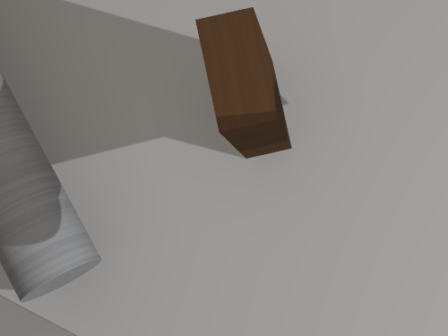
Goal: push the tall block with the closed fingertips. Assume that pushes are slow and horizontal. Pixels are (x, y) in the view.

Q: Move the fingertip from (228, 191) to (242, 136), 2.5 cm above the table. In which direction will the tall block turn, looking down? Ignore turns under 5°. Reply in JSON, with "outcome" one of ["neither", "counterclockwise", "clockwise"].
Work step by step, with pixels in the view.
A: In the view, it goes mostly up.
The center of mass is at (249, 91). Projected to the push's height, it's at (253, 98).
The push's line passes through the center of mass.
Pushing up, through the center of mass, slides it with almost no turn.
Answer: {"outcome": "neither"}
